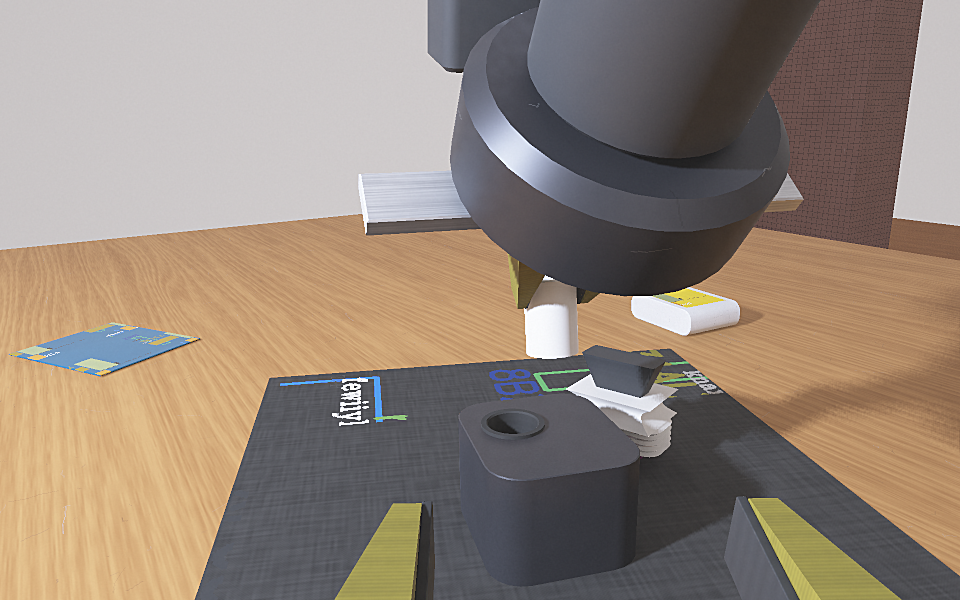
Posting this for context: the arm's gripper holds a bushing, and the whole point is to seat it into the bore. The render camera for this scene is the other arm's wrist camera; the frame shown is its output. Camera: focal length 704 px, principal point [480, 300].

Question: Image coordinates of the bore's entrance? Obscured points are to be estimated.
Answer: [512, 421]

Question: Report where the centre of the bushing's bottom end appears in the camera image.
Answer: [552, 352]

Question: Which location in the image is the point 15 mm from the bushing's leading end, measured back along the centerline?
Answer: [550, 309]

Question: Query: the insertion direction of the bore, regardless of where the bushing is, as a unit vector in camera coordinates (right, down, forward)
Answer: [0.02, 0.96, 0.27]

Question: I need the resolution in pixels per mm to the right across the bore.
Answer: 2.7

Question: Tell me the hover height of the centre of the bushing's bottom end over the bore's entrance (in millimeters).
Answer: 28

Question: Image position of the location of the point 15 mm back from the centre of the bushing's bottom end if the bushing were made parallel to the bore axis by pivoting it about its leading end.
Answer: [553, 310]

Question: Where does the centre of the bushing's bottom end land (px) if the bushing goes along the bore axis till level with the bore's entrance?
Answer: [551, 427]

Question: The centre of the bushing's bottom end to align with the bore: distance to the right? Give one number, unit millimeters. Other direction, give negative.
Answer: -14

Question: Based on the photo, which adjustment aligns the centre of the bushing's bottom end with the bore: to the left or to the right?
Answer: Left

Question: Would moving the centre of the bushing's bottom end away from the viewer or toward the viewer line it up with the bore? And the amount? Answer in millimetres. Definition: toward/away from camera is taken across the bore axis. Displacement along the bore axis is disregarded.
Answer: 4 mm away

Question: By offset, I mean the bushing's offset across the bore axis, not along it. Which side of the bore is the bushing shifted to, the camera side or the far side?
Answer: The camera side, 4 mm.

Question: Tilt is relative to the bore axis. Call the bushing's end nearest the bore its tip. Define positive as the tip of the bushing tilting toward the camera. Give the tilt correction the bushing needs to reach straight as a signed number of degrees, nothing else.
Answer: -6.4

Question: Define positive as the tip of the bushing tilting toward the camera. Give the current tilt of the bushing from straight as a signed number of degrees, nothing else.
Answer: 6.4

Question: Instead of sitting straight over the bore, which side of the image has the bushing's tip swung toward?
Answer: Right

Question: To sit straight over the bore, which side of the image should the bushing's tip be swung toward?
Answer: Left

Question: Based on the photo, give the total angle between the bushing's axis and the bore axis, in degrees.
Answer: 7.0
